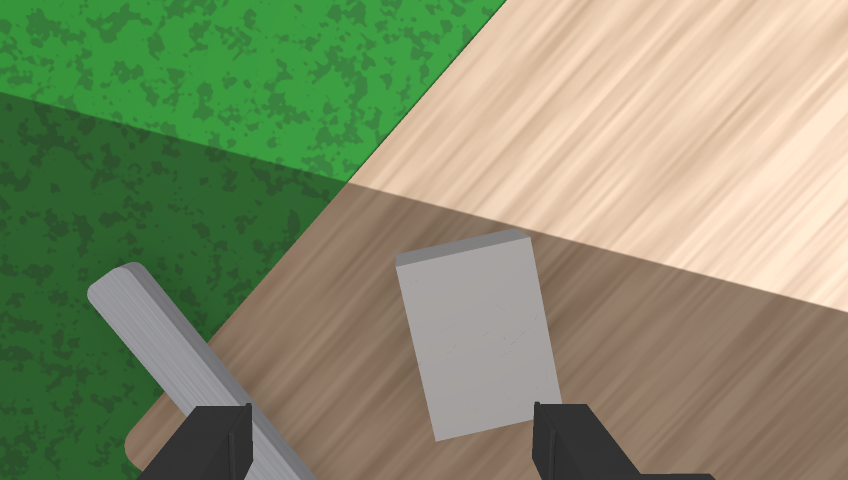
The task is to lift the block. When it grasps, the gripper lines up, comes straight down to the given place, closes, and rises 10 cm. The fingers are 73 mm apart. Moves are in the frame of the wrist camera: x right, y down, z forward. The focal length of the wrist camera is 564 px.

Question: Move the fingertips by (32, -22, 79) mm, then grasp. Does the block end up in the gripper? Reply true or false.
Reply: true

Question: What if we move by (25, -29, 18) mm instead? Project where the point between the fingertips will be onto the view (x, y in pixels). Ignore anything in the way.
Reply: (481, 309)
